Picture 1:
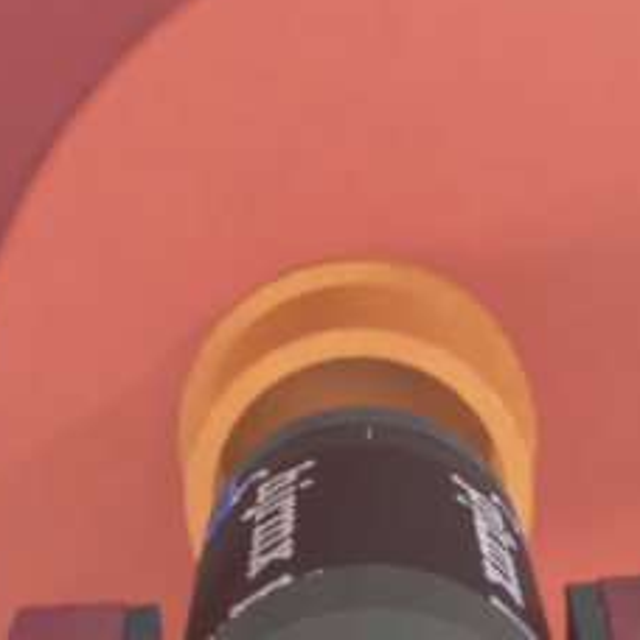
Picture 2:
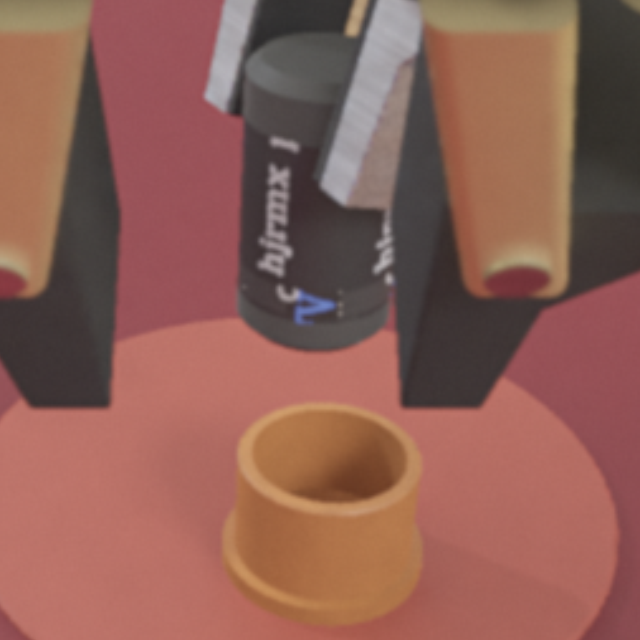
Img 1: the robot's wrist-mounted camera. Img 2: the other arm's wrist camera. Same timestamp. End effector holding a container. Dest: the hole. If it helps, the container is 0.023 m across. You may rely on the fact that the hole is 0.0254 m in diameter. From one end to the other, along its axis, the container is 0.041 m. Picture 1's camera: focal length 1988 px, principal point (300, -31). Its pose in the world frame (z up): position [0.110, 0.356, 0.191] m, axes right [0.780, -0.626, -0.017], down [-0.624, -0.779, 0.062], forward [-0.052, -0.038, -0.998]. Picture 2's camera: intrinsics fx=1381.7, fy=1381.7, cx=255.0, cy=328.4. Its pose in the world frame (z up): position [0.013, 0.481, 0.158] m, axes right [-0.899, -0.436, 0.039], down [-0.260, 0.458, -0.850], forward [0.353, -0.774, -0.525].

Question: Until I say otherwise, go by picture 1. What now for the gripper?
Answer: Move the container 5 mm away from the camera. Then guide it straight in.
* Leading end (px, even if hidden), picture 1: (362, 554)
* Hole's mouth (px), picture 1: (359, 501)
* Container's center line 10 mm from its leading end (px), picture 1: (365, 607)
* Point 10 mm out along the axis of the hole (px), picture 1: (361, 541)
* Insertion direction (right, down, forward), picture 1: [0.02, -0.06, 1.00]
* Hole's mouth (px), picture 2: (329, 454)
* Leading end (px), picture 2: (311, 319)
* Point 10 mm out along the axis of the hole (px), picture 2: (333, 403)
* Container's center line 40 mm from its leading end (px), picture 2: (329, 66)
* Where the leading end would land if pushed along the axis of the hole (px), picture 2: (301, 462)
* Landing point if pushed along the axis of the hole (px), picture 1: (358, 442)
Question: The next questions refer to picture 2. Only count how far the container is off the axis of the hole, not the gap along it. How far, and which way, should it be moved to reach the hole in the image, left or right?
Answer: 4 mm right
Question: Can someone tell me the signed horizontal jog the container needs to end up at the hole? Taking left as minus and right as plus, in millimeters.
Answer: +4 mm
